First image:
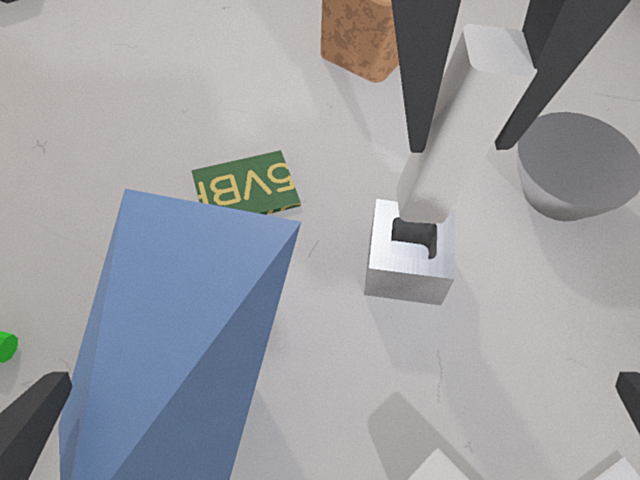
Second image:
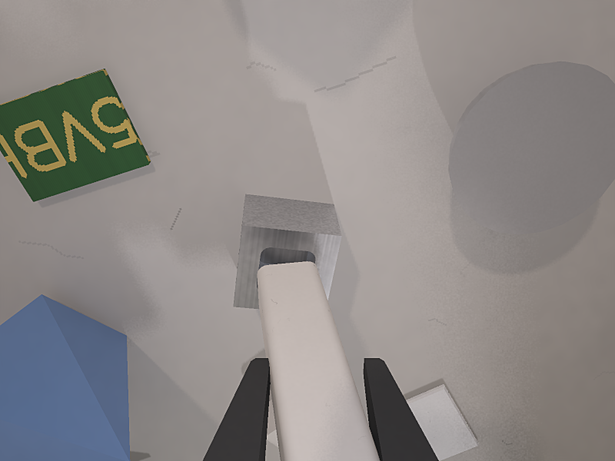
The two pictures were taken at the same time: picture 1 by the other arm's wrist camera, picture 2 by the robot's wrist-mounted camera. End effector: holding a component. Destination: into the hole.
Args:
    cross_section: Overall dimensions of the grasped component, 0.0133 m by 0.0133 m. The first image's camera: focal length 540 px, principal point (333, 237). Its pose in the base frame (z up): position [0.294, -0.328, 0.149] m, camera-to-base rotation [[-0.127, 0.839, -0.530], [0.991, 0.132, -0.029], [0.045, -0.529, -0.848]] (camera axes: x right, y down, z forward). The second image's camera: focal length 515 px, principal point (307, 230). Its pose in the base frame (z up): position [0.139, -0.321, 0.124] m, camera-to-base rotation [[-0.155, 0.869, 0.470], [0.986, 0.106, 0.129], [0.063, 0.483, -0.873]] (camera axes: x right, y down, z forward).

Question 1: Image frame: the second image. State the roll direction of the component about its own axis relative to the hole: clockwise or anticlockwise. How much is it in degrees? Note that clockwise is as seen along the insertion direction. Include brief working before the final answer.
Across its tip, its midline runs from (258, 290) to (316, 284)
Matched to the hole, that would run from (258, 286) to (316, 288)
So it's rolled about 9° anticlockwise
=> 9° anticlockwise
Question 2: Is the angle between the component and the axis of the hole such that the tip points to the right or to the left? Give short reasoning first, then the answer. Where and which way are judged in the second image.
Tip at (287, 287)
30 mm back along its center line: (311, 390)
If it were straight, that would be at (292, 388)
The difference has a component of 18.2 px to the right
At about 5.78 px/mm, that's 18.2 / 5.78 = 3.1 mm
Its tail end leans asin(3.1 / 30) = 6° that way, so its tip points to the left
=> left
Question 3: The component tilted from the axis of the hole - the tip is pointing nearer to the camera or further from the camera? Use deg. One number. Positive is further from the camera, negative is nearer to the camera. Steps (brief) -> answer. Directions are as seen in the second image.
Tip at (287, 287)
30 mm back along its center line: (311, 390)
If it were straight, that would be at (292, 388)
The difference has a component of 3.6 px further from the camera
At about 4.19 px/mm, that's 3.6 / 4.19 = 0.9 mm
Its tail end leans asin(0.9 / 30) = 2° that way, so its tip points nearer to the camera
=> -2
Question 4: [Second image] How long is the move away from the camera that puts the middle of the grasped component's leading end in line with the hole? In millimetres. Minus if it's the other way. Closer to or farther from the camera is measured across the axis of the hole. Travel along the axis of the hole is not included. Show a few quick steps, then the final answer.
The second image: tip at (287, 287), hole at (285, 272)
The first image: tip at (420, 202), hole at (413, 237)
Let g be the gap along the axis, d the offset away from the second image's camera, and s the offset to the right in the second image
s ≈ 0.3 mm
In the second image it looks 3.4 mm out along the axis: 0.55 g + 0.83 d = 3.4
In the first image it looks 9.8 mm out along the axis: 0.55 g - 0.77 d + 0.31 s = 9.8
Solving: g = 12.1 mm, d = -3.9 mm
=> 3.9
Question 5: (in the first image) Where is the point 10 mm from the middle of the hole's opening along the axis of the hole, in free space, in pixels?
(420, 218)
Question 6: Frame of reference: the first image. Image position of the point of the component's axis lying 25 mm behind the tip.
(451, 142)
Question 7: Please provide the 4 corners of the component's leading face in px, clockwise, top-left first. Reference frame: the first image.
(395, 181), (440, 184), (447, 224), (399, 221)
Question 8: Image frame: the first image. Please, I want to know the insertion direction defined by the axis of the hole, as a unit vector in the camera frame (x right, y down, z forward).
[-0.05, 0.53, 0.85]
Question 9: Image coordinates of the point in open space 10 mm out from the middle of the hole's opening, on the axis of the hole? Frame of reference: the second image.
(286, 296)
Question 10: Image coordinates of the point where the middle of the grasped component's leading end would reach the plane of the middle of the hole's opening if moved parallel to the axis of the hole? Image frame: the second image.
(286, 259)
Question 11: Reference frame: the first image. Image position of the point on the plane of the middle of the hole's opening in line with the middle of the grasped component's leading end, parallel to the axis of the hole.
(413, 226)
